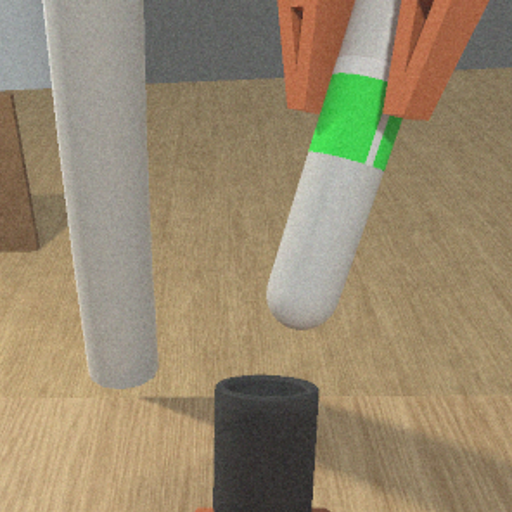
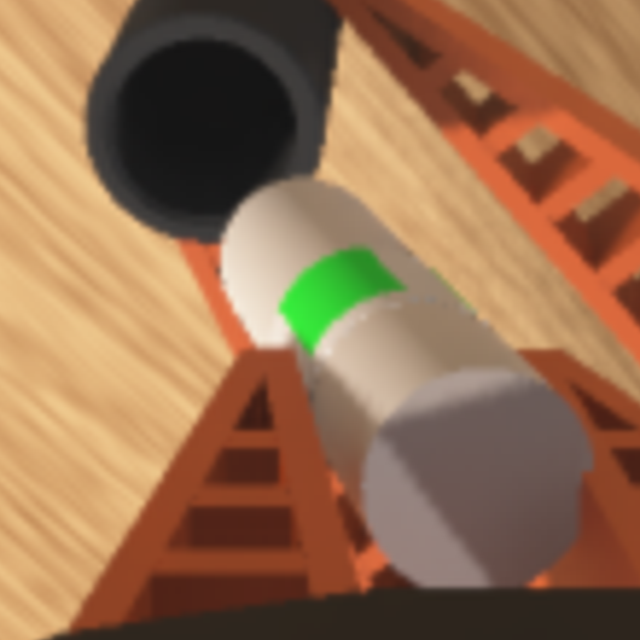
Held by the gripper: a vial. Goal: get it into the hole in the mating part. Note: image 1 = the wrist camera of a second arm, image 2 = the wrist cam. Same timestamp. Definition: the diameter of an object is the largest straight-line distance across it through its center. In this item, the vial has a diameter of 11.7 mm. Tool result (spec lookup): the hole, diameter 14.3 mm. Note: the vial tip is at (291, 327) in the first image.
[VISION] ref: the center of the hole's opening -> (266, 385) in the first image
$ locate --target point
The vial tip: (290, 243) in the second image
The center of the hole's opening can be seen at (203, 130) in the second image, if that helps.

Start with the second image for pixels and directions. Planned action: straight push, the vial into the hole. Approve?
No. Swing the vial's tail end 12° to the left and 10° away from the viewer, pivoting on its leading end. Shift the vial 8.3 mm to the left and 2.9 mm toward the viewer. Then guide it straight in.
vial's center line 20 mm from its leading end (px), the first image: (332, 204)
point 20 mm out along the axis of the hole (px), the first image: (271, 272)
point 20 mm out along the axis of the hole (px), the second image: (174, 216)
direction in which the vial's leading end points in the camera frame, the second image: [-0.10, -0.14, 0.98]
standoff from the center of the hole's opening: 11.7 mm
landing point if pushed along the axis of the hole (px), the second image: (299, 191)
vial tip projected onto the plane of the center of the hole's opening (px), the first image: (288, 397)
